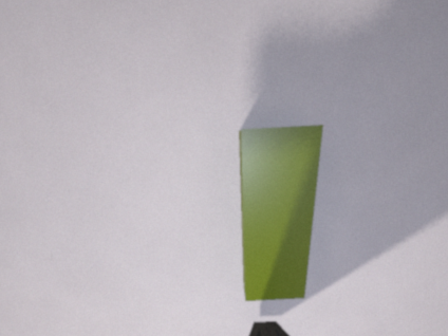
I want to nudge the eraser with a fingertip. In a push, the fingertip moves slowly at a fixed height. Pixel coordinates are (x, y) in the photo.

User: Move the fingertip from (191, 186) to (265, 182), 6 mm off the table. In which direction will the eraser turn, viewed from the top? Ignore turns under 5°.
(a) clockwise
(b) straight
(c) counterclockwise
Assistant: a
